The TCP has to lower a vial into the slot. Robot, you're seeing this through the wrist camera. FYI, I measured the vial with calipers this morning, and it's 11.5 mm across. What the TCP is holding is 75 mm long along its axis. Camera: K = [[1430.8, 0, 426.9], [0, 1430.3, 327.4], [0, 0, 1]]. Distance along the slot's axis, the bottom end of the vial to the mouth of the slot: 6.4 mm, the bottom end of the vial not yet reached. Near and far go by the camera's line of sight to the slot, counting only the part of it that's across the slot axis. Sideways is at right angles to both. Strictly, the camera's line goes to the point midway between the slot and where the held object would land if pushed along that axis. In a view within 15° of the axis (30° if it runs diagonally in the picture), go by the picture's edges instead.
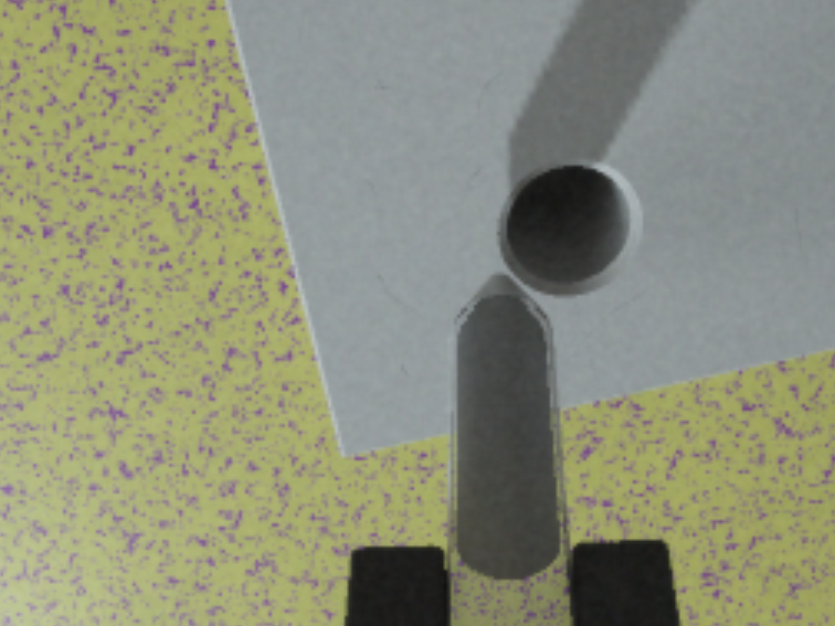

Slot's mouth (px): (570, 229)
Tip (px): (499, 282)
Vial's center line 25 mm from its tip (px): (504, 422)
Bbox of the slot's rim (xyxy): [508, 169, 632, 286]
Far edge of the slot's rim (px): (593, 281)
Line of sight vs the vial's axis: 35 degrees
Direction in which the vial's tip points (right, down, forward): [0.02, -0.60, 0.80]
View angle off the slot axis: 24 degrees
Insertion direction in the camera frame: [-0.10, -0.42, 0.90]
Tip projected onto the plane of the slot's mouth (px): (491, 262)

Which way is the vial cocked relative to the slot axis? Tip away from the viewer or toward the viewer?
Toward

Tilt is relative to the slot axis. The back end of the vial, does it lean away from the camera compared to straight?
Yes

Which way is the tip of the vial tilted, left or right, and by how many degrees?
Right, 11 degrees

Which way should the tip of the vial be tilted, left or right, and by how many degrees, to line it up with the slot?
Left, 11 degrees
